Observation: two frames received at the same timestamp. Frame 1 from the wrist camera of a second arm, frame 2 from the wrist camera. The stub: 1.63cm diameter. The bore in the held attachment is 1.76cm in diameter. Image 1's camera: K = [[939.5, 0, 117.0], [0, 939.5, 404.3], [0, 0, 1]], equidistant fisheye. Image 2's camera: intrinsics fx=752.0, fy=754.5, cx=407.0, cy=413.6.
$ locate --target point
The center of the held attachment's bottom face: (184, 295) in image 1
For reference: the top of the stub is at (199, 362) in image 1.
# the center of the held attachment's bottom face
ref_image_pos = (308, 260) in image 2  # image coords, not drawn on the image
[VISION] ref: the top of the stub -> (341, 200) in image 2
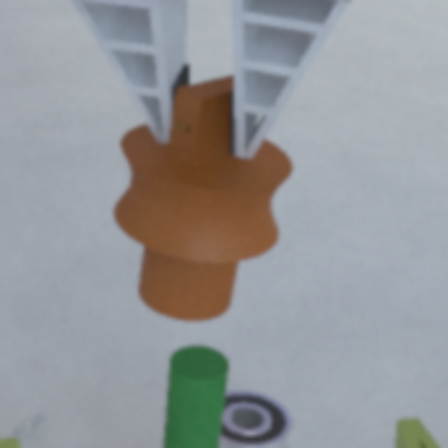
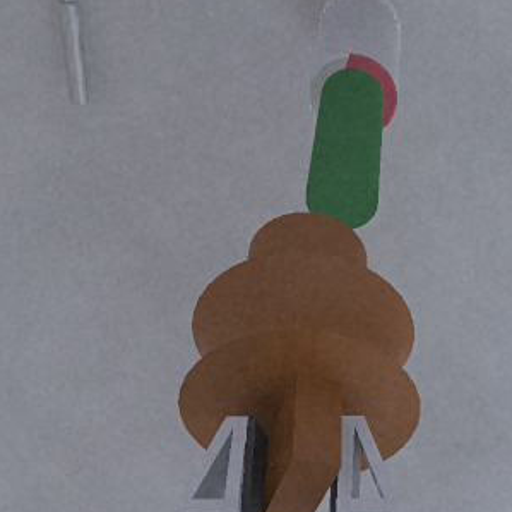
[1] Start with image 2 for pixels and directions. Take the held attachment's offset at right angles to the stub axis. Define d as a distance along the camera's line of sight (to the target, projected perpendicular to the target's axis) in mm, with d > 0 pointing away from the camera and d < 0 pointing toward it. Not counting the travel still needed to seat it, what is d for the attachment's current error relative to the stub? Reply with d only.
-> 1.3
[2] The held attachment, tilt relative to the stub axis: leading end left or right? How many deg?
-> left, 4°
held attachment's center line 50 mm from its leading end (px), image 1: (212, 117)
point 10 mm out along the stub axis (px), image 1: (202, 331)
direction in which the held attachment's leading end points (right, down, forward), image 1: [-0.10, 0.77, 0.63]
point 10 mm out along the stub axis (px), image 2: (338, 229)
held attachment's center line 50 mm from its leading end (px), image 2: (300, 457)
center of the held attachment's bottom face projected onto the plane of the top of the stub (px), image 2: (316, 201)
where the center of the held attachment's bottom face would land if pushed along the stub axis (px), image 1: (179, 357)
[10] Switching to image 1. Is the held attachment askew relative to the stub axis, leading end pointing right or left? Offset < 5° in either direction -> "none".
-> none
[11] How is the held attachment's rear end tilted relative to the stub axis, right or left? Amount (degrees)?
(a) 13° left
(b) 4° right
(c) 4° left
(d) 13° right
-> b
